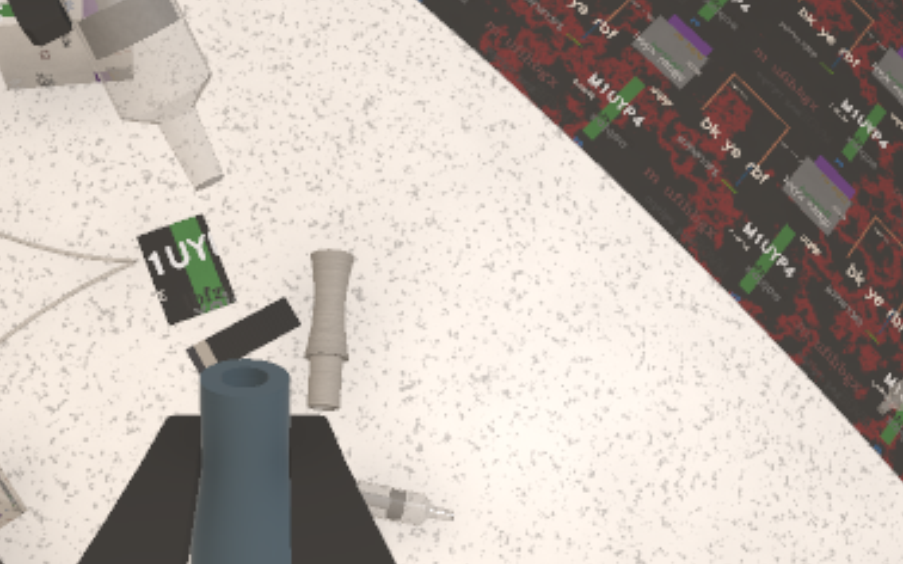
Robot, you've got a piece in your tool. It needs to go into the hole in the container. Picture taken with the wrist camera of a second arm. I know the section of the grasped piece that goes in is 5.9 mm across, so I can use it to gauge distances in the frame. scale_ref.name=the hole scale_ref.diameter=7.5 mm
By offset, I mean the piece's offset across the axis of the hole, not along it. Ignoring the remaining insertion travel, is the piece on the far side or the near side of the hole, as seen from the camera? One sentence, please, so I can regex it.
It is on the far side.
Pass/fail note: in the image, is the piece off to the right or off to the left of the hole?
Off to the left
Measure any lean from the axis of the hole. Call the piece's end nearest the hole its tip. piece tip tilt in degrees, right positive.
25
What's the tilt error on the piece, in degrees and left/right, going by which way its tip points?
25° right
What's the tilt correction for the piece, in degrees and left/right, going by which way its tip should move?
25° left
